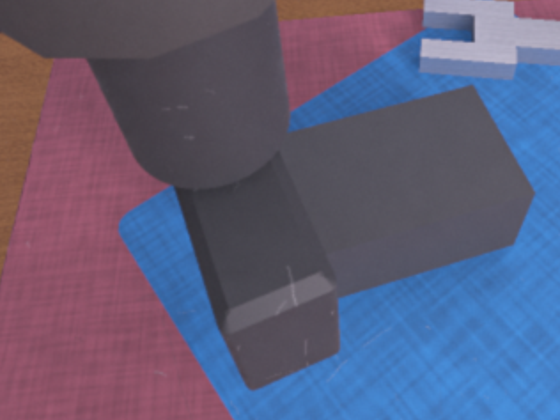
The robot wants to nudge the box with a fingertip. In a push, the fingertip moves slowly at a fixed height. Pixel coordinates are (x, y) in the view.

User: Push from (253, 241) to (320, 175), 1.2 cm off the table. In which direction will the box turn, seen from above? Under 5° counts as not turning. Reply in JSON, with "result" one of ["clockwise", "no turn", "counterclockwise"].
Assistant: {"result": "clockwise"}
